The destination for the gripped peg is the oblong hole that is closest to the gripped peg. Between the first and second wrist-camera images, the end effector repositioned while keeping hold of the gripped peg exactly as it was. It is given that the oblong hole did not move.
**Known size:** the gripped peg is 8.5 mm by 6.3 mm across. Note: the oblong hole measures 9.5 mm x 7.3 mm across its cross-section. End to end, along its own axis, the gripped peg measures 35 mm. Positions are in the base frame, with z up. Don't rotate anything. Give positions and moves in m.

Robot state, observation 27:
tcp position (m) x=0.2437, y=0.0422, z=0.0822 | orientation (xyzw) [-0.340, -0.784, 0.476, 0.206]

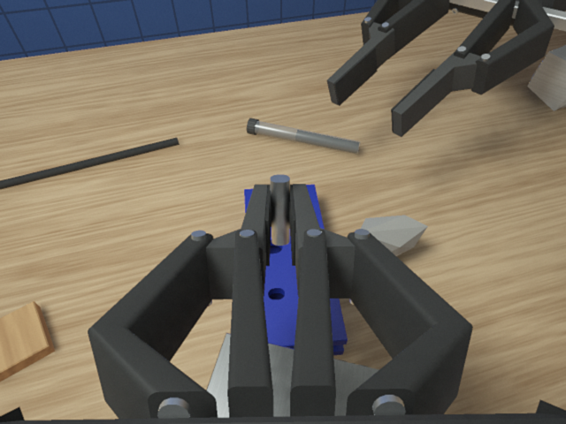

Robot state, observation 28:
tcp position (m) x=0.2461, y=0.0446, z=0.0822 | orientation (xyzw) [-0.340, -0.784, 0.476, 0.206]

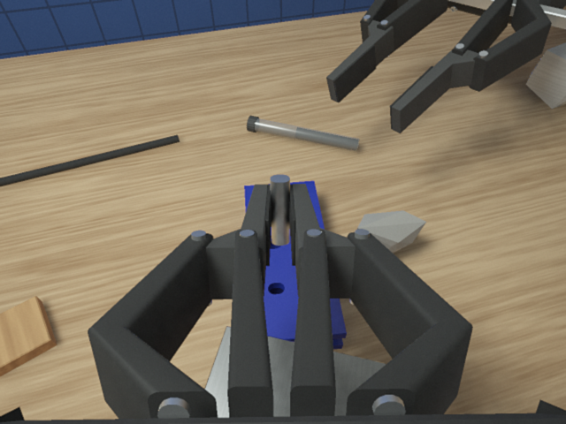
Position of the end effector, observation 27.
x=0.2437, y=0.0422, z=0.0822
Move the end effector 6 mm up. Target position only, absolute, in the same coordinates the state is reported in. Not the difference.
x=0.2461, y=0.0446, z=0.0882
